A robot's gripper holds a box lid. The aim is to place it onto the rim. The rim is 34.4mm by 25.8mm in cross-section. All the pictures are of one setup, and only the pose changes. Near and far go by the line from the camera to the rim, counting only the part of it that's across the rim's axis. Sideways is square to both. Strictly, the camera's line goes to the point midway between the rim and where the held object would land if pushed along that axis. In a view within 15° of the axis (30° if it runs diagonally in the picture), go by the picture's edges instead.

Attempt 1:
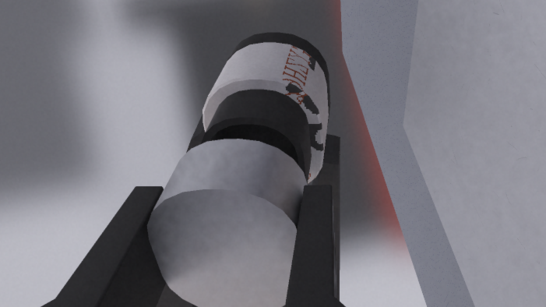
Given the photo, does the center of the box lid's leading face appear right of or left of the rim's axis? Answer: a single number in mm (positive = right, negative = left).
0
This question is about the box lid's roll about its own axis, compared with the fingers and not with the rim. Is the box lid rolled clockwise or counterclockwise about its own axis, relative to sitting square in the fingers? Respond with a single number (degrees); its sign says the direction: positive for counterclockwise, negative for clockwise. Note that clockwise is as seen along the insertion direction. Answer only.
0.0
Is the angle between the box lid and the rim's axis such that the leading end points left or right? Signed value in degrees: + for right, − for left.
0.0
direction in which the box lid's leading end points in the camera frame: [-0.01, -0.51, 0.86]

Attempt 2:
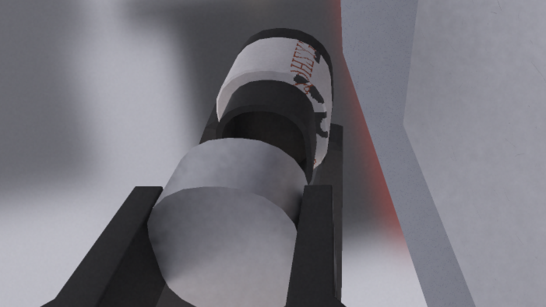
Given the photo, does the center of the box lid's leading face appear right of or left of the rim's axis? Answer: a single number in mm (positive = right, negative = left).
-1
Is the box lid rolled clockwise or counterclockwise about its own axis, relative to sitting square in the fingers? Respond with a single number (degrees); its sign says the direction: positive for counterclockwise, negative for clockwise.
0.0
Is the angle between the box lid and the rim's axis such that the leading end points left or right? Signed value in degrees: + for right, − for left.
1.3
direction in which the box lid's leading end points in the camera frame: [0.01, -0.49, 0.87]

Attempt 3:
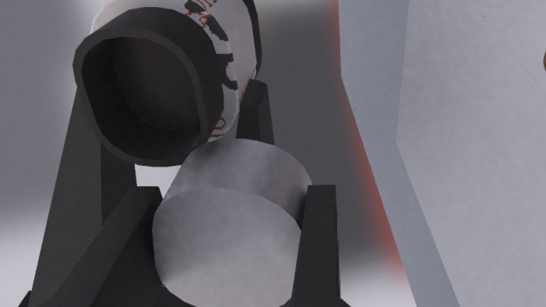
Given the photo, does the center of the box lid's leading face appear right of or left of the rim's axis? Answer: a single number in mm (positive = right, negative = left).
30
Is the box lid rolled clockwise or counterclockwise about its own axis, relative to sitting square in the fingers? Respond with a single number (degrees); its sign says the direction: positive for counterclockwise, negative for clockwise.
-10.1
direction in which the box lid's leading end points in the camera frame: [0.01, -0.50, 0.86]

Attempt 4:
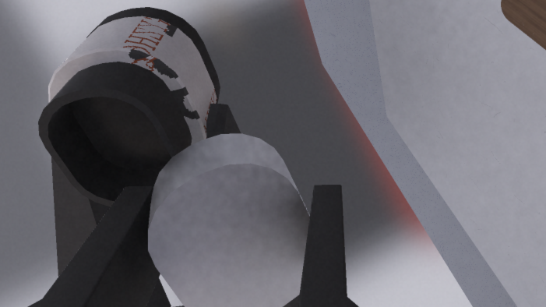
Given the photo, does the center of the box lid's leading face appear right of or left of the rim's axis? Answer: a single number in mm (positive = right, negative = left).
29
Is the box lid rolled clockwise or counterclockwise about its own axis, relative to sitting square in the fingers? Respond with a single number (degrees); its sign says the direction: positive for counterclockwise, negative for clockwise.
19.1
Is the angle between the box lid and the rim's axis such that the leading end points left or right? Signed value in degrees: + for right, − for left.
-7.6
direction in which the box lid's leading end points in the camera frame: [-0.37, -0.29, 0.88]
